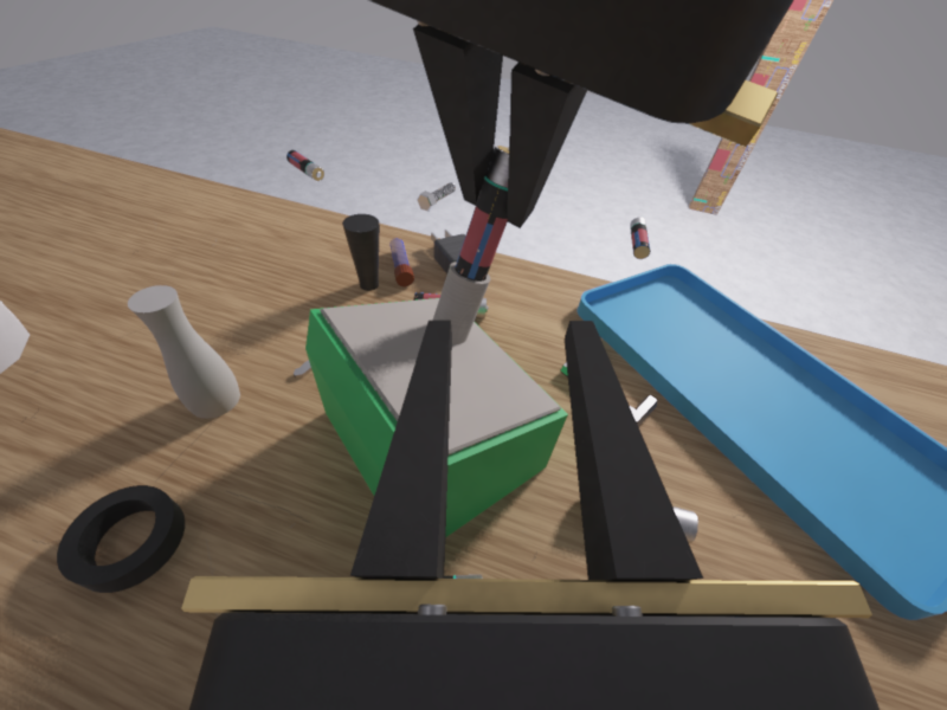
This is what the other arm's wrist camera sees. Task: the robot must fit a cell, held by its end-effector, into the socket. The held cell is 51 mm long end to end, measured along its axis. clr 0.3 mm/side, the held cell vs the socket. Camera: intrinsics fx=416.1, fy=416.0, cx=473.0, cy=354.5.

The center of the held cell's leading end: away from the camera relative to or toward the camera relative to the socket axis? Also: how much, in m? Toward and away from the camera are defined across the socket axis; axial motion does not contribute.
away, 0.0001 m

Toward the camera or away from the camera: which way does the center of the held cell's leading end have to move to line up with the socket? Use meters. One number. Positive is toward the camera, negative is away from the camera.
0.0001

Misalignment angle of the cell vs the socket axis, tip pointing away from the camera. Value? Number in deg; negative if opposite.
0

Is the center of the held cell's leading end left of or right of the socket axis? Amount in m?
0.0000 m

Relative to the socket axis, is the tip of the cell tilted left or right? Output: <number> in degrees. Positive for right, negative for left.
0
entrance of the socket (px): [470, 272]
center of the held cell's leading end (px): [470, 272]
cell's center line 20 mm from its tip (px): [486, 228]
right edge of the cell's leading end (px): [486, 277]
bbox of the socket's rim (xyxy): [454, 263, 486, 281]
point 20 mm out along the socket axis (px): [486, 229]

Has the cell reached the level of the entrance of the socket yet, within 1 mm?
yes
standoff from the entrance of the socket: 0.0002 m
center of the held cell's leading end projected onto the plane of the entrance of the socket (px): [470, 272]
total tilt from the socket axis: 0 deg
